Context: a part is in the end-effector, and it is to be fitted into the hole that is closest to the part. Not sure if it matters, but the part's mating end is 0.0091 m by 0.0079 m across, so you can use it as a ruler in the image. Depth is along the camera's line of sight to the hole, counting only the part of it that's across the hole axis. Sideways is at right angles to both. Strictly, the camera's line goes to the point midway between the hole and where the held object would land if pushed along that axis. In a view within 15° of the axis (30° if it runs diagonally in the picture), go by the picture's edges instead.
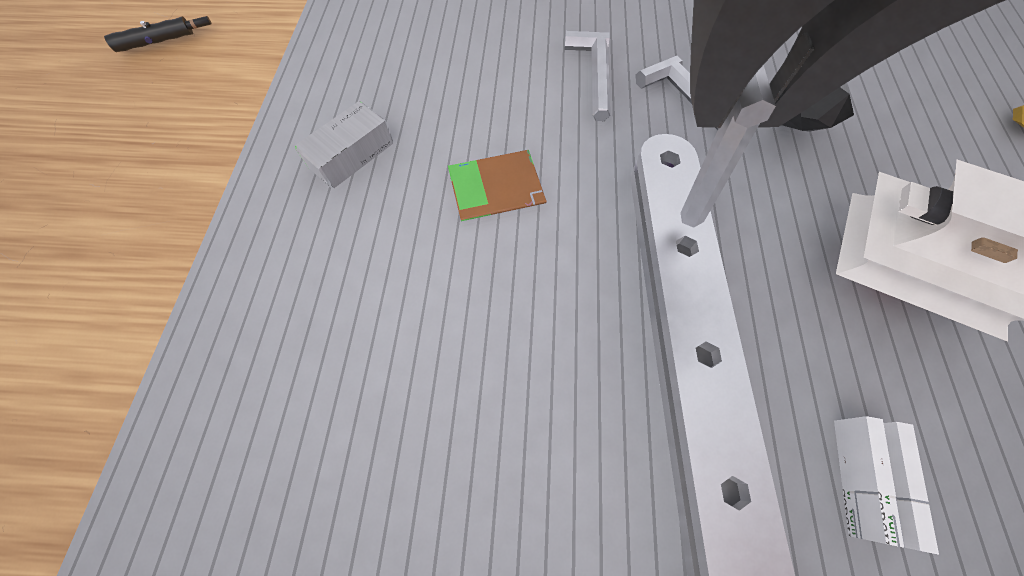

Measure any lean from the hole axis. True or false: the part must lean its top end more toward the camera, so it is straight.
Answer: False

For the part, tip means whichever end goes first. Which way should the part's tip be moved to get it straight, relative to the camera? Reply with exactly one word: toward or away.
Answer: toward

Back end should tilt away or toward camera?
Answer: away

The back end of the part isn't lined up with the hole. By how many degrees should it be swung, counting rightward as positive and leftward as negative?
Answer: +5.2°

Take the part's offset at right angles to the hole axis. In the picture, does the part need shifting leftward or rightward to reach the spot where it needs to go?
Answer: It needs shifting rightward.

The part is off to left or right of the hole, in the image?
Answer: Left

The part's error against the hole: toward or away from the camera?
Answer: Away

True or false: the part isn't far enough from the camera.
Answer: False
